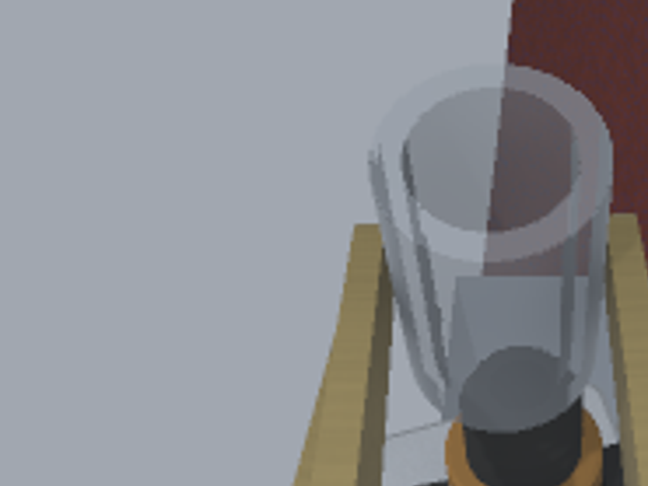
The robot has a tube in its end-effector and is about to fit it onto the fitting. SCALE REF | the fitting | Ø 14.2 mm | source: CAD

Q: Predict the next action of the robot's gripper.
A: Swing the tube's tail end 9° away from the camera, pivoting on its leading end. Shift the tube 1.7 mm right. Then guide it straight on.
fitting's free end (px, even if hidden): (520, 384)
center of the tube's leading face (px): (502, 348)
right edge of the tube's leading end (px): (595, 341)
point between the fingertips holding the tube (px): (496, 237)
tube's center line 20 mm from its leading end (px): (496, 253)
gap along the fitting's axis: 8.2 mm
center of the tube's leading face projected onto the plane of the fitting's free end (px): (505, 389)
